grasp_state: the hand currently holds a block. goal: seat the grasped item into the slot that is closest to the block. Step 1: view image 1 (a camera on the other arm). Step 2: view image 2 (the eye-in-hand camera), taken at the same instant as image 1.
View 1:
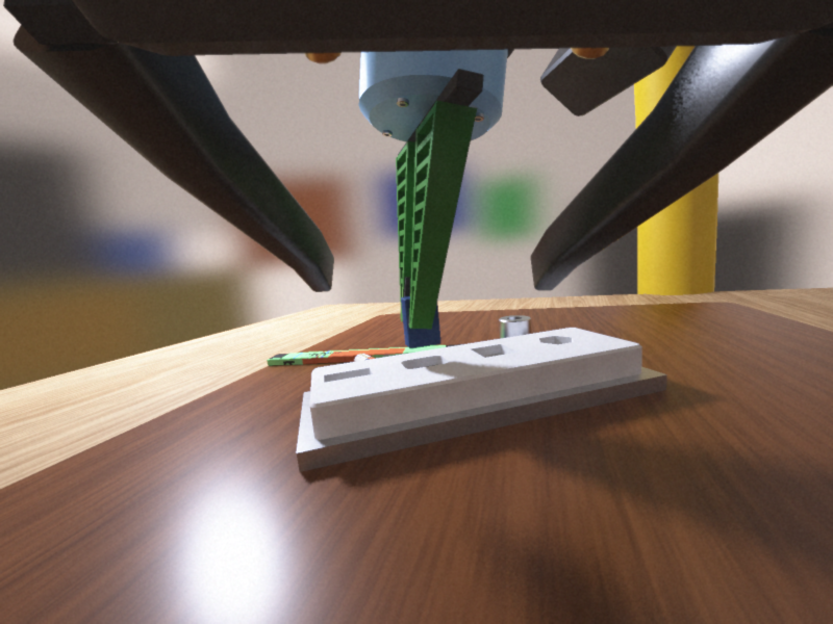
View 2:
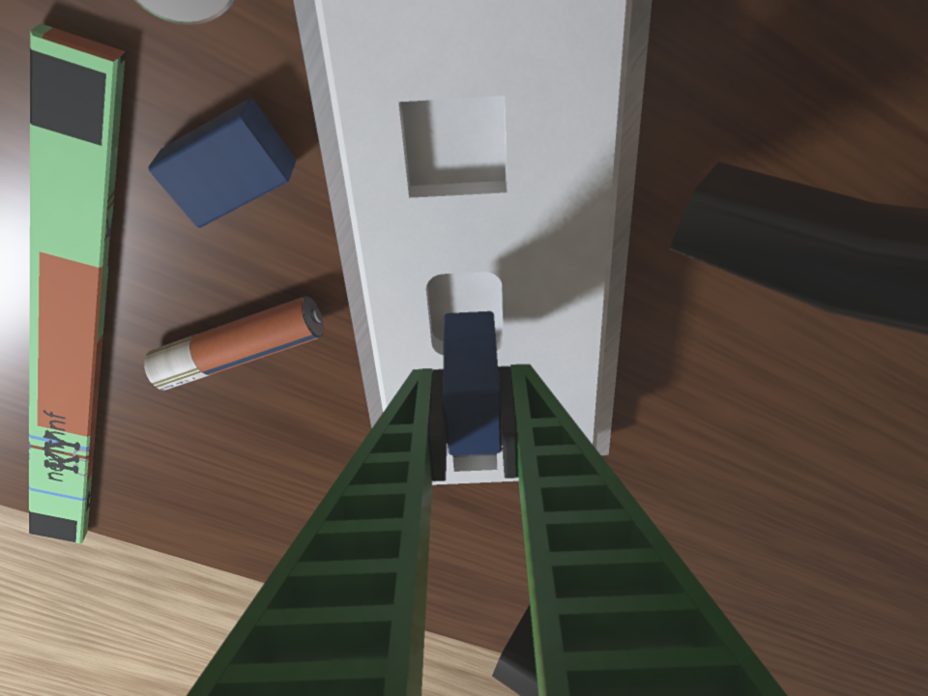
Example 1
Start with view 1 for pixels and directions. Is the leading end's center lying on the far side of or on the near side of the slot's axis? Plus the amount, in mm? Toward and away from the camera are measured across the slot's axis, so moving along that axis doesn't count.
near side, 0.8 mm
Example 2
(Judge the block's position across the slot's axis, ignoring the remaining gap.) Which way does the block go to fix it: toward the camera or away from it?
Away from the camera, 0.8 mm.
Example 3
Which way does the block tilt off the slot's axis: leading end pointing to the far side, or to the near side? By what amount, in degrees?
0 degrees
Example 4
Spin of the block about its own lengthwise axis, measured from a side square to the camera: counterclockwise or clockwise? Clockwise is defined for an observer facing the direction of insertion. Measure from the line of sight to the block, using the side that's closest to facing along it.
counterclockwise
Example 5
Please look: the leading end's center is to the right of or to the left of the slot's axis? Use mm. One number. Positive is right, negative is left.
+0.2
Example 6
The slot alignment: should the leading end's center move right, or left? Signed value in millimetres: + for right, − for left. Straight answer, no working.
-0.2
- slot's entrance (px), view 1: (424, 361)
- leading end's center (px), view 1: (423, 344)
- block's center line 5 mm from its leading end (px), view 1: (422, 334)
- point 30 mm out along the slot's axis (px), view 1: (418, 301)
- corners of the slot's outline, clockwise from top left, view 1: (399, 361), (439, 354), (450, 362), (406, 370)
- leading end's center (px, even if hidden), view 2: (470, 342)
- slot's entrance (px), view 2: (465, 315)
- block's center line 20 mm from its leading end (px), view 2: (472, 411)
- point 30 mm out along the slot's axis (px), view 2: (467, 415)
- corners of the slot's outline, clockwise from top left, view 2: (424, 274), (501, 270), (503, 353), (432, 357)
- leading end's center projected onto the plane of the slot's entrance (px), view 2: (469, 315)
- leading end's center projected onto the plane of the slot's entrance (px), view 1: (424, 362)
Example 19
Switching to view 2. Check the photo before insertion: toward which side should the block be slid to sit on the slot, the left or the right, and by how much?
The left, 0.9 mm
